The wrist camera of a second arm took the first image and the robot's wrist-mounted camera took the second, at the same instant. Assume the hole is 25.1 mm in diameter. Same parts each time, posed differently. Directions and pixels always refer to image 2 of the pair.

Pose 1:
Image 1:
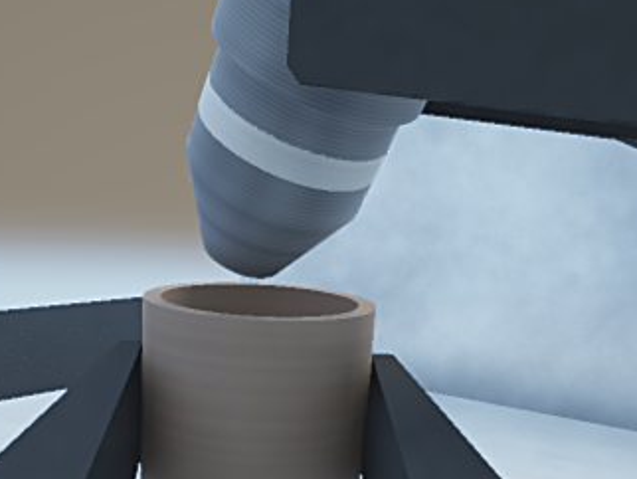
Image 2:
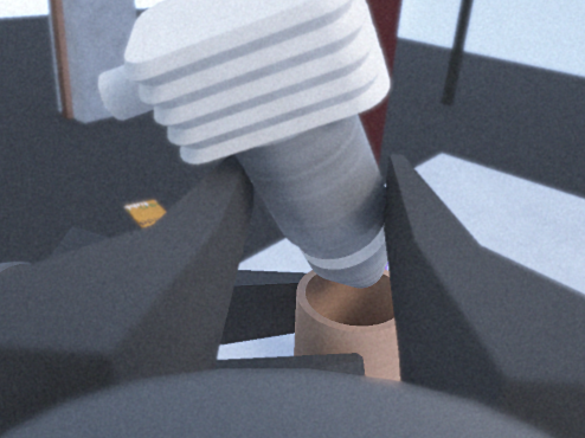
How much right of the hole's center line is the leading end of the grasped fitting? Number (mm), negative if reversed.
1.5
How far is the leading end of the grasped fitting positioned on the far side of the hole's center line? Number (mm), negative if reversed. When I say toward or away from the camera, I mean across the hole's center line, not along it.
2.8
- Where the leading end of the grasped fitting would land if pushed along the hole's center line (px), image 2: (361, 288)

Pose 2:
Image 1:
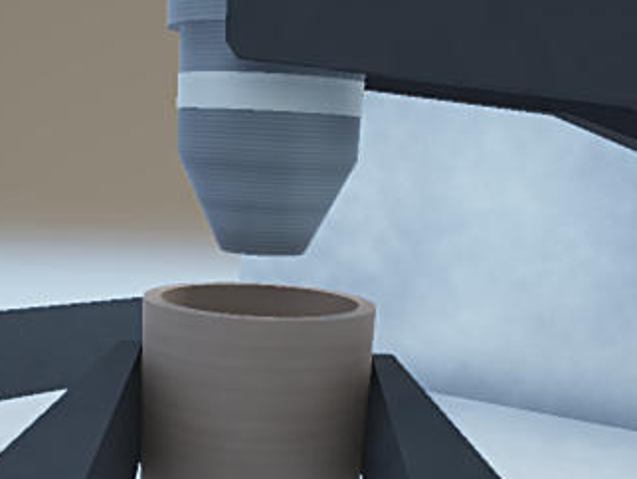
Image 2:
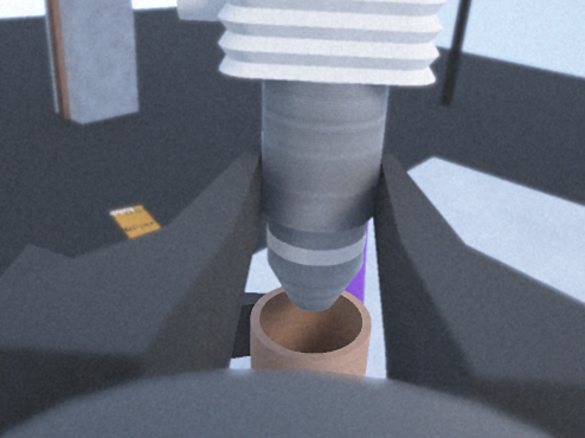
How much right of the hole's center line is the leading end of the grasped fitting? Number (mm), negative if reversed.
0.0
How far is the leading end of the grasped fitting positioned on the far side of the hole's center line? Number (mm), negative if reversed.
0.0
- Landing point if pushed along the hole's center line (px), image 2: (311, 317)

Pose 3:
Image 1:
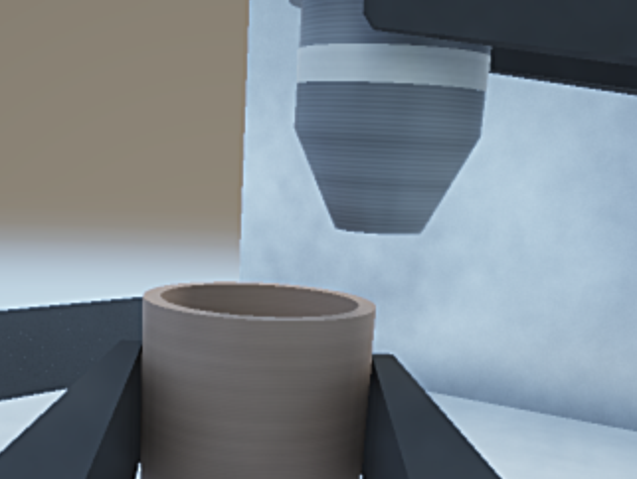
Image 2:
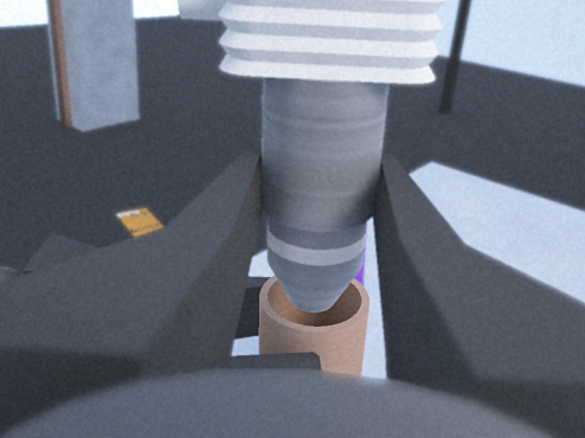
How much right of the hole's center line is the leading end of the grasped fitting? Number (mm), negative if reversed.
-0.6
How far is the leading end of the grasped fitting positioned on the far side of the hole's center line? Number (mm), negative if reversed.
-14.0
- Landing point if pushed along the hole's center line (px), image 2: (310, 330)

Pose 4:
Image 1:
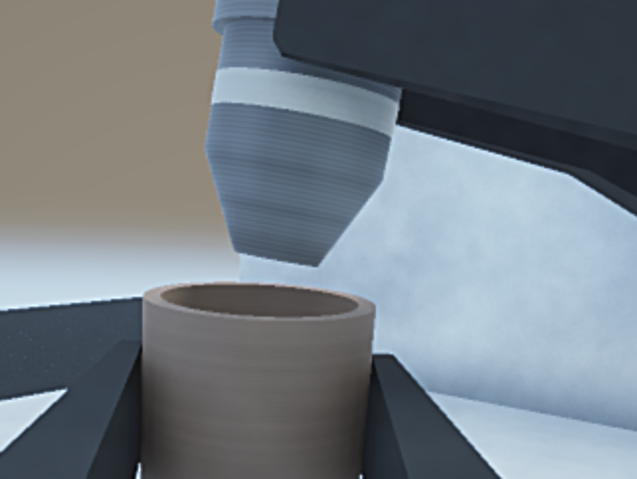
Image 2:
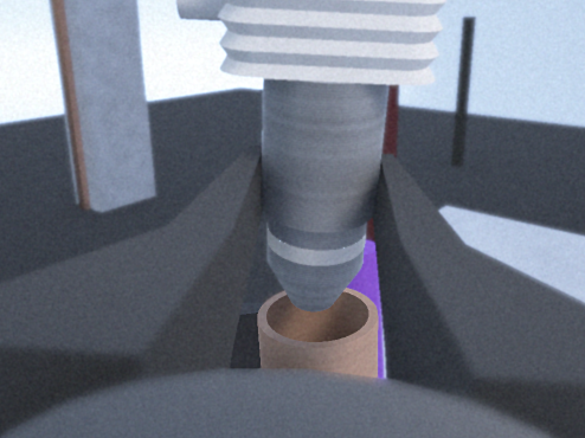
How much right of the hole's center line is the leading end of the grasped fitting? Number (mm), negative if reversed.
-1.1
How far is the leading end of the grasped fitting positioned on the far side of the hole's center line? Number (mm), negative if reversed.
-1.8
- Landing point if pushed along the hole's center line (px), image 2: (313, 317)

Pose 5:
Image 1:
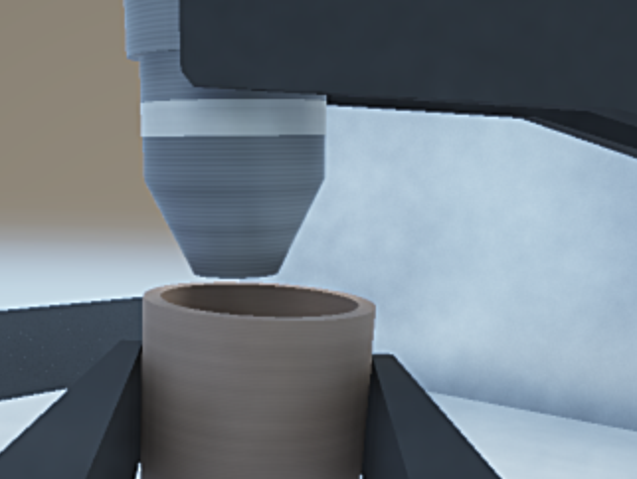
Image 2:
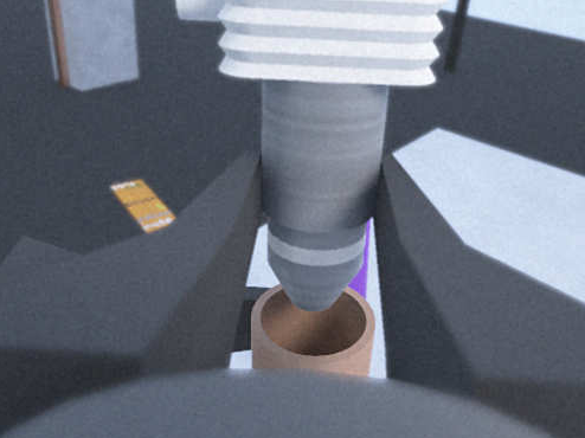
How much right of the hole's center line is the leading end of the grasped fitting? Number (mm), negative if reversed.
-0.5
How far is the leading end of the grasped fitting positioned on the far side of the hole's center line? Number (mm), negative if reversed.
3.1
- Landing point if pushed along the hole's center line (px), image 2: (311, 308)

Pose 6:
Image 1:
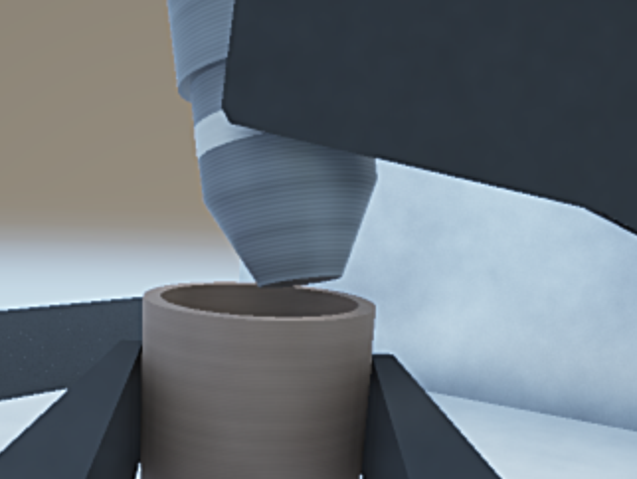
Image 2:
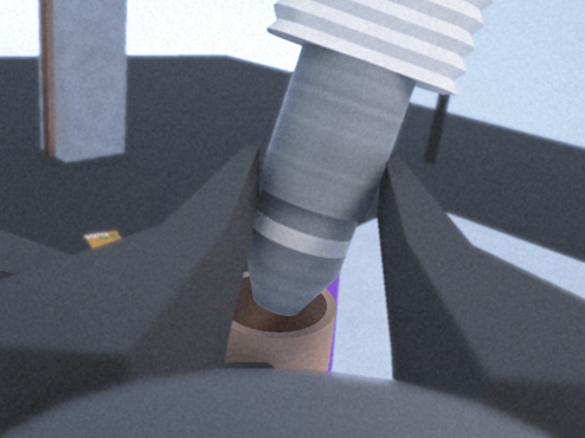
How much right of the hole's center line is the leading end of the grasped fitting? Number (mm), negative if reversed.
0.6
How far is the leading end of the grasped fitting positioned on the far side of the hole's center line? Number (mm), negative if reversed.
-5.1
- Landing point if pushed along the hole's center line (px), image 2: (275, 313)
